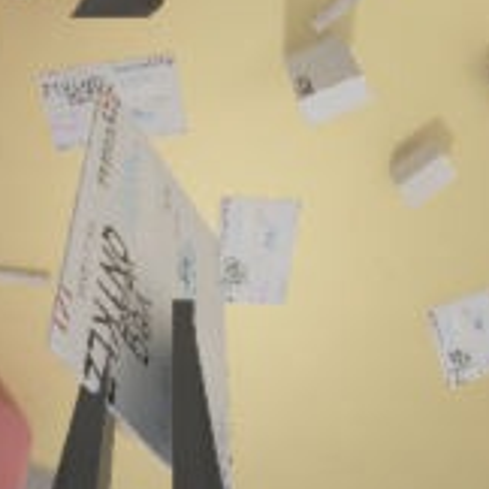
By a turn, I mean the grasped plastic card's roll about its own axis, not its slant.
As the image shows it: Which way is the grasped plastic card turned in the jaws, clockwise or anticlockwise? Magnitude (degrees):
31° anticlockwise
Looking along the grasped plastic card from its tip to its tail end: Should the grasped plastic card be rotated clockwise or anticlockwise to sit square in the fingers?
Anticlockwise
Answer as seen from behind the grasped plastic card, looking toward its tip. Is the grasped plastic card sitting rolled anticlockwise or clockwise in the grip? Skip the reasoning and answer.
Anticlockwise
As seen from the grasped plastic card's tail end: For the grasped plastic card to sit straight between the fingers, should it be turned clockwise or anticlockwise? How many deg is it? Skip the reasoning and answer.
31° clockwise
